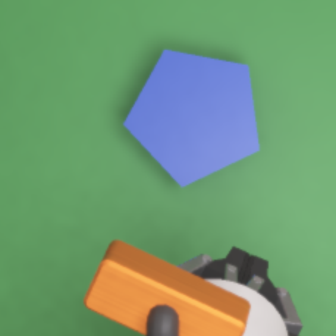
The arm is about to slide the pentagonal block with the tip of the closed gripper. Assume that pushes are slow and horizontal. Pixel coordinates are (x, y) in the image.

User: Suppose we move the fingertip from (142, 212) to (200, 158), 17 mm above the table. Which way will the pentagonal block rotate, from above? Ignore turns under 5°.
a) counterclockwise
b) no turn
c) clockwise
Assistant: a
